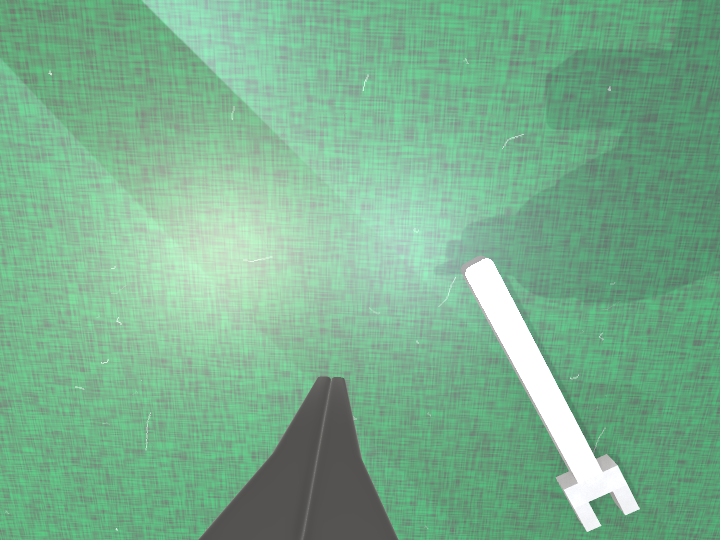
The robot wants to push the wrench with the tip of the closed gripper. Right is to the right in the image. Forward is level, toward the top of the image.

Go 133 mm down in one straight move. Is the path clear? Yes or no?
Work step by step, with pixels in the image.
Path of the gripper's tip: [331, 382] to [347, 290]
Height above the table: 127 mm to -6 mm
After 129 mm, a finger hits the table at [348, 294].
Answer: No
